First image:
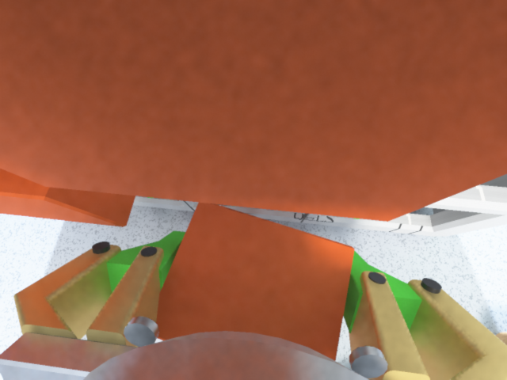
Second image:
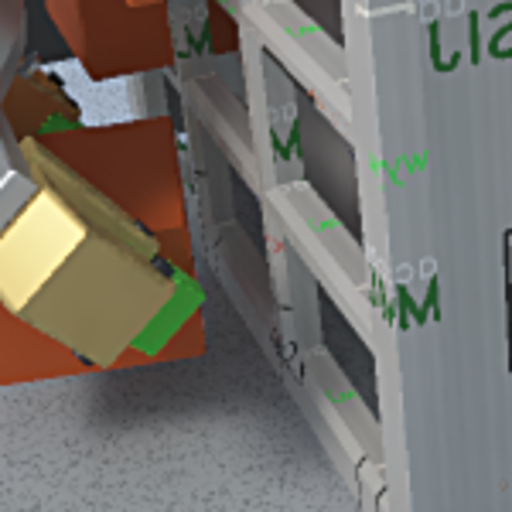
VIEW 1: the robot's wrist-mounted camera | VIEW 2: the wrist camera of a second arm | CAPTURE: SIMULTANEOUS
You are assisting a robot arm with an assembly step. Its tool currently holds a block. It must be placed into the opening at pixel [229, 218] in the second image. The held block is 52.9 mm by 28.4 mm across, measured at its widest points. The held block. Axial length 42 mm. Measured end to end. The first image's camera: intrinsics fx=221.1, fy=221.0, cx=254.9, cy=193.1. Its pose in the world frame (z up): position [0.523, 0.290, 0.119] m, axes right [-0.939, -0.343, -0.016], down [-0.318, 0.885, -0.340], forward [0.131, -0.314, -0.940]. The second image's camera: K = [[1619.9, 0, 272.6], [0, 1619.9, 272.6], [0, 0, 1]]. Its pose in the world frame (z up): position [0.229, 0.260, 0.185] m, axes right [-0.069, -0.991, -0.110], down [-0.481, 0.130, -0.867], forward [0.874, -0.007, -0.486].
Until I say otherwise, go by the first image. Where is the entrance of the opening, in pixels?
(246, 203)
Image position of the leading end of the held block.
(271, 229)
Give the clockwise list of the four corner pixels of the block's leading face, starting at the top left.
(202, 199), (352, 246), (327, 253), (216, 217)
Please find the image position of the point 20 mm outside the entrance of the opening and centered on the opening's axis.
(240, 250)
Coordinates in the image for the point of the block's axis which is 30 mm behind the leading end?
(247, 311)
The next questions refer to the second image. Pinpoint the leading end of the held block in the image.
(188, 228)
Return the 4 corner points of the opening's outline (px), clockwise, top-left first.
(187, 111), (259, 208), (275, 335), (205, 226)
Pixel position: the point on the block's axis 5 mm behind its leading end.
(164, 232)
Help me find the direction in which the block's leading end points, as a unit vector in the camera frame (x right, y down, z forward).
[0.99, -0.15, 0.04]
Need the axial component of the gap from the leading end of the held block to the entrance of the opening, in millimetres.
11.5 mm
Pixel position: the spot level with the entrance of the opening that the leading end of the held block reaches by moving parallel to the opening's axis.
(242, 215)
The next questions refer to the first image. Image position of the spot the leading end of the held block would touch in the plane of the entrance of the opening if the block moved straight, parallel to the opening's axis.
(274, 201)
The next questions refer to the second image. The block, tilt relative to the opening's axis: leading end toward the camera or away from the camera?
Toward
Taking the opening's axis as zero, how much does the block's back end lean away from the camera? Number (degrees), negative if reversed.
10
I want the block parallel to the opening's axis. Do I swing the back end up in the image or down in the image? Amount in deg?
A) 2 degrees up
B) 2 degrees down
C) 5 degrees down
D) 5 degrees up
C
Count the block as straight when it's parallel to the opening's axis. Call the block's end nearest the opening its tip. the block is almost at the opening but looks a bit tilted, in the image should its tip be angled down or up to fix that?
its tip should be angled up.
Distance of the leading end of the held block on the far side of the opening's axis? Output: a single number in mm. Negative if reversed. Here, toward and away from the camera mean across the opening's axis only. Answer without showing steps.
-13.0
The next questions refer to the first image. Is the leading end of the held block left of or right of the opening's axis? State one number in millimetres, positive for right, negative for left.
11.4
